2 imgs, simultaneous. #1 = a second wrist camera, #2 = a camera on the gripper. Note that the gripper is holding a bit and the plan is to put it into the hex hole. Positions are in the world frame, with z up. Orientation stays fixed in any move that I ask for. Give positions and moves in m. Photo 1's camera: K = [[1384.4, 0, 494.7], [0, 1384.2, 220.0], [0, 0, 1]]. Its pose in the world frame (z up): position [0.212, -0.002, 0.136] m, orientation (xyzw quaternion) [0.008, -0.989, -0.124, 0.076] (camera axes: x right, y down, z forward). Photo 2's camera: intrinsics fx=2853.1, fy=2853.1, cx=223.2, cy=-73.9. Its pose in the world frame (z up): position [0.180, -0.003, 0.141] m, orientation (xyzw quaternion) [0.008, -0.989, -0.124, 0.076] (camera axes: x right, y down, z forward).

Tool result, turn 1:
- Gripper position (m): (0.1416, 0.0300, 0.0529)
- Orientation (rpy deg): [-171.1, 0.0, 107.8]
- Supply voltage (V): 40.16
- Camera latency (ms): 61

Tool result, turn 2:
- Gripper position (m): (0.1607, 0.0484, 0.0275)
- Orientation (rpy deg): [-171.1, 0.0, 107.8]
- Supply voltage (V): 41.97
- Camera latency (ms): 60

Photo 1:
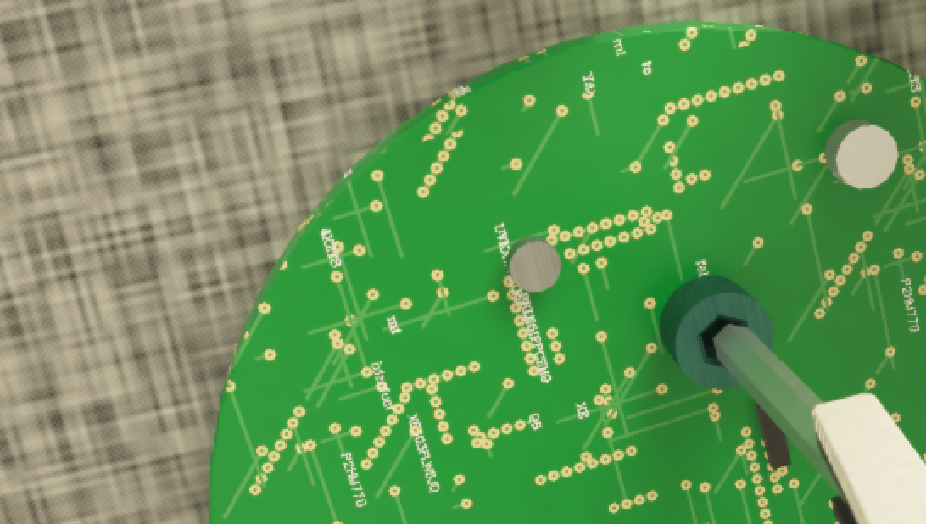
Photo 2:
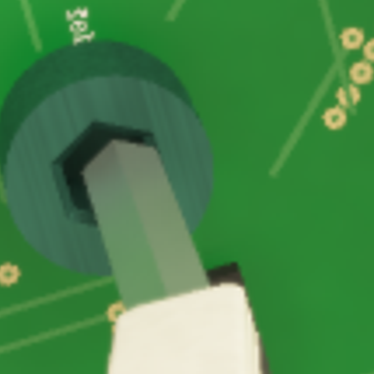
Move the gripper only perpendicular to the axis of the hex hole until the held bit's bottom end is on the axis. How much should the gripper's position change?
(0.0008, 0.0000, 0.0000)
